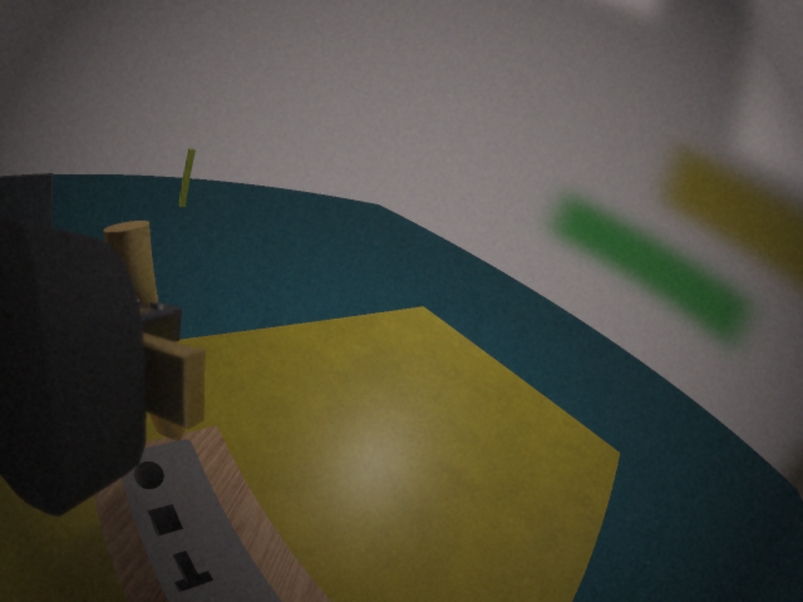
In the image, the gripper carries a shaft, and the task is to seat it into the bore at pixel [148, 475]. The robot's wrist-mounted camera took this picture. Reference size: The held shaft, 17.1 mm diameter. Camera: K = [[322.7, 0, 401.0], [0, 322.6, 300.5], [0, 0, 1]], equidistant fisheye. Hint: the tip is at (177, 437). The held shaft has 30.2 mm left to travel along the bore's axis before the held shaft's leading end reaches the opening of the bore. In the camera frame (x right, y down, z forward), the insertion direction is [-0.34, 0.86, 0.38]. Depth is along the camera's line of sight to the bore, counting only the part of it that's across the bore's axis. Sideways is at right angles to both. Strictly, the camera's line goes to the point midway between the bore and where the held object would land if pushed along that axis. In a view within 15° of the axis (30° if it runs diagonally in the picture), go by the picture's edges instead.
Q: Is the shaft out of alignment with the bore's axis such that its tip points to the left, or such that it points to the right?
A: Right
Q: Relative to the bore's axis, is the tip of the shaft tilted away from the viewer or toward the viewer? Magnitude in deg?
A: 9° toward
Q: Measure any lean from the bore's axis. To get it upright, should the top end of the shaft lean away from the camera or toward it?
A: toward
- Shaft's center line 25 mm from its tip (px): (162, 397)
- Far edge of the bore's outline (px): (145, 461)
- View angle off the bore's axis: 32°
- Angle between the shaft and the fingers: 67°
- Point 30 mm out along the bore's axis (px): (136, 441)
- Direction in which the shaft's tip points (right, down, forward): [-0.13, 0.91, 0.39]
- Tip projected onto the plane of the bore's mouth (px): (185, 470)
